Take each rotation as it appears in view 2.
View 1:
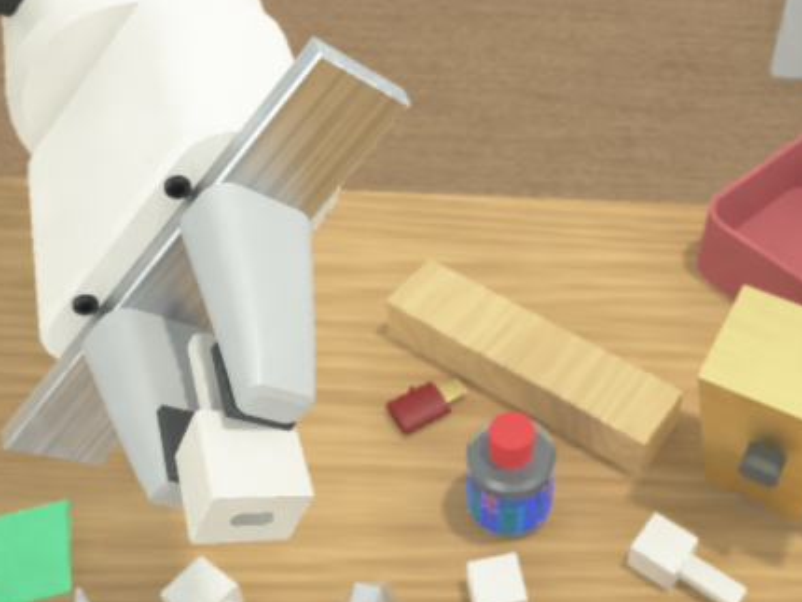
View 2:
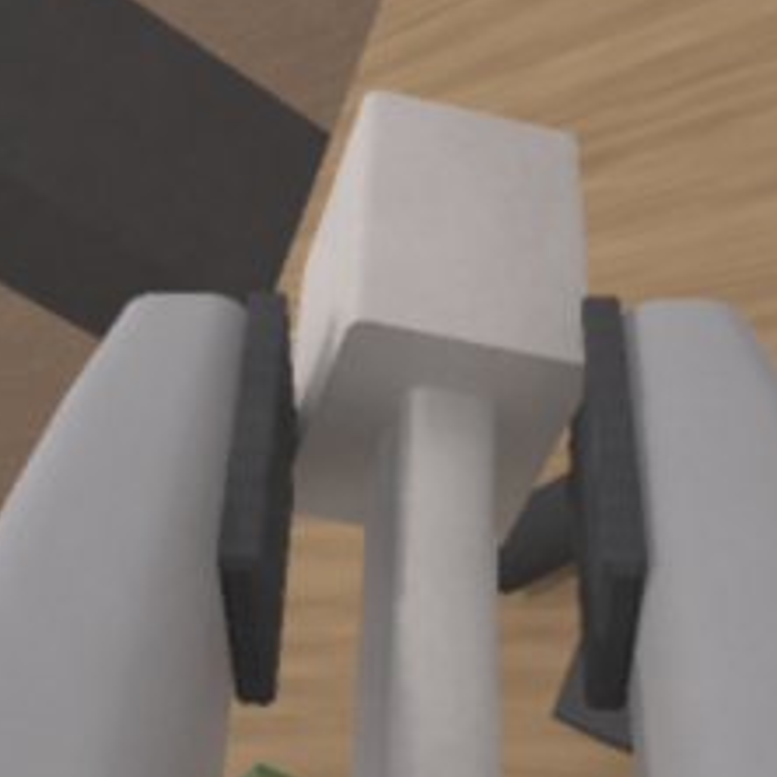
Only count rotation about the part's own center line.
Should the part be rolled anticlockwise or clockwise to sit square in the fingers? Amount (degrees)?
Anticlockwise, 16°
